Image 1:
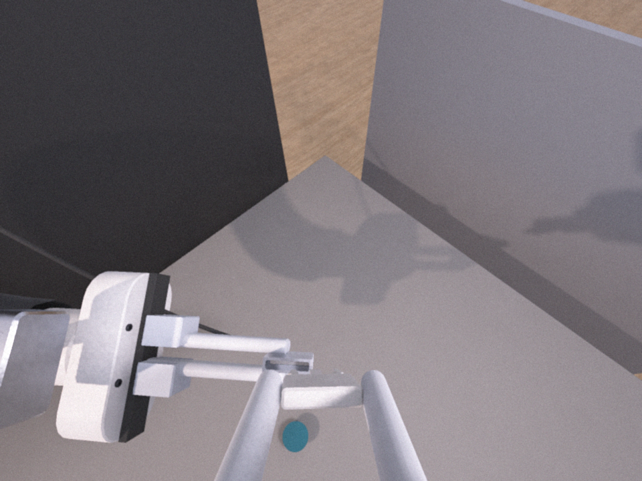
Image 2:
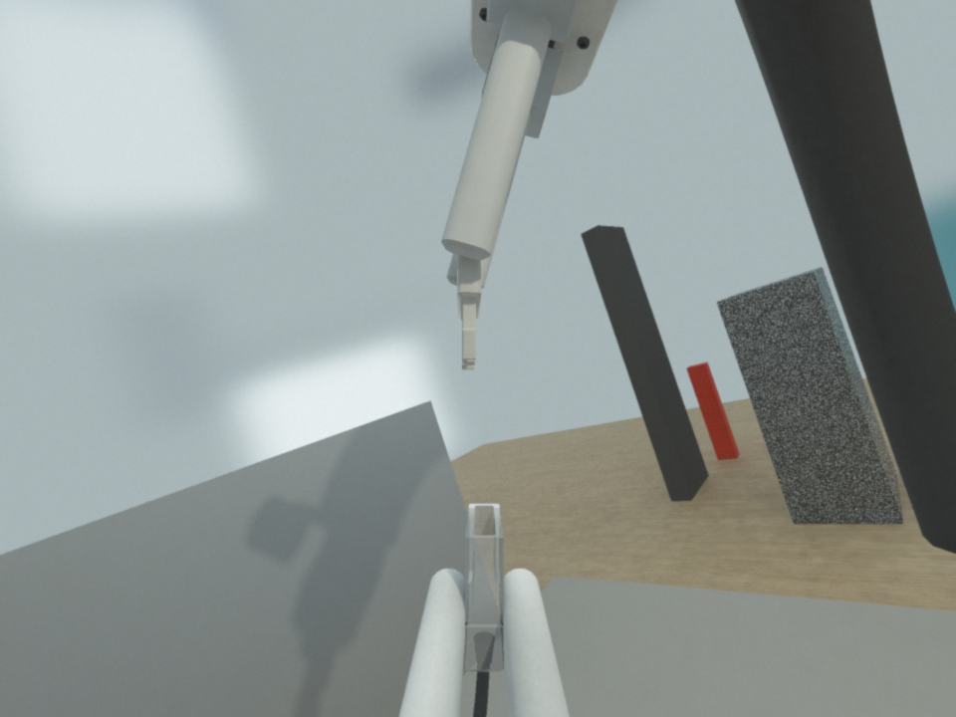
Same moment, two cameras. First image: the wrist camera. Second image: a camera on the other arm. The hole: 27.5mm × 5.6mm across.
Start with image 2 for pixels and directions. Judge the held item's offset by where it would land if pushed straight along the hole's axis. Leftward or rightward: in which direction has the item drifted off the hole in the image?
Leftward

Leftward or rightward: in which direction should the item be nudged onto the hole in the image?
Rightward

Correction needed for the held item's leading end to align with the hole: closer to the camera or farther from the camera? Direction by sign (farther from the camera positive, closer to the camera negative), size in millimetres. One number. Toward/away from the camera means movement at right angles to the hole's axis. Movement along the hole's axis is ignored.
-17.9

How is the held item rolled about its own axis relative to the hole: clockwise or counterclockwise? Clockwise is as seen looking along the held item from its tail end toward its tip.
Counterclockwise

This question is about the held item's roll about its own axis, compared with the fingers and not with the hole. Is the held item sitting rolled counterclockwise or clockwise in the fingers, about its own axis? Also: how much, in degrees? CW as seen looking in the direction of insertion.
0 degrees

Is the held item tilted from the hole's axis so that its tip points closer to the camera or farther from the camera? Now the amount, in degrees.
Closer, 6 degrees

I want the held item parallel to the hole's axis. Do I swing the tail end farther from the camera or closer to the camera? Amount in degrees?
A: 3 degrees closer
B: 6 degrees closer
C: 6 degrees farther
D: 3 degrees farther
B

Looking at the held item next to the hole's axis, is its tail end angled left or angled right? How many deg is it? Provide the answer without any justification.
0 degrees

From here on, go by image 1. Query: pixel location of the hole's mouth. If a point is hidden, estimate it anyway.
[287, 365]

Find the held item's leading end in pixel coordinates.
[314, 373]

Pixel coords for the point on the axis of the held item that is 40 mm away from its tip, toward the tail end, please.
[323, 397]

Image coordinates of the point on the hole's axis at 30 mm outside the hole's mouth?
[280, 376]

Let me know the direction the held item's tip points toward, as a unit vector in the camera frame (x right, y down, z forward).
[-0.11, 0.23, 0.97]

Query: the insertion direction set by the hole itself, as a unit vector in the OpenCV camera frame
[-0.01, 0.23, 0.97]

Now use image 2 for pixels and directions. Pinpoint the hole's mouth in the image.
[484, 518]

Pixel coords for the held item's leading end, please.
[468, 364]

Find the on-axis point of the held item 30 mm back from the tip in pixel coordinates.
[468, 273]

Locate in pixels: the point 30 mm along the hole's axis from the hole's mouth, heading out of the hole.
[484, 405]

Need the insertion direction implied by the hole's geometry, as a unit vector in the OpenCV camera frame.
[0.00, 1.00, -0.08]

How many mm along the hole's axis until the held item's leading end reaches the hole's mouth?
42.2 mm

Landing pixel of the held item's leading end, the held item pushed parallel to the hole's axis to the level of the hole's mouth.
[468, 501]

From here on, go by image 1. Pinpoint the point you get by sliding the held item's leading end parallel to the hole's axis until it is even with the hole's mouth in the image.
[316, 358]

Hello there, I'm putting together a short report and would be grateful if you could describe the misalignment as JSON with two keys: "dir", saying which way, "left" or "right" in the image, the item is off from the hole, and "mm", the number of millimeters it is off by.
{"dir": "right", "mm": 18.1}
